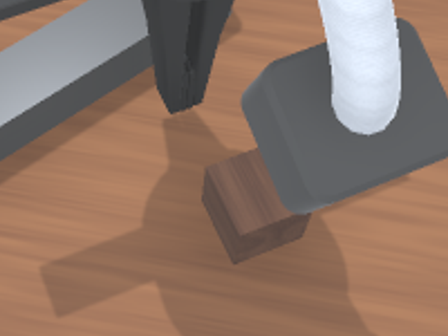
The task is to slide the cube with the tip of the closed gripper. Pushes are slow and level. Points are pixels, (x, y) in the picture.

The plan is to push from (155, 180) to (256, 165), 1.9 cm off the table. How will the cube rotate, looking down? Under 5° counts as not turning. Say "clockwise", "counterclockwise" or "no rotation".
clockwise
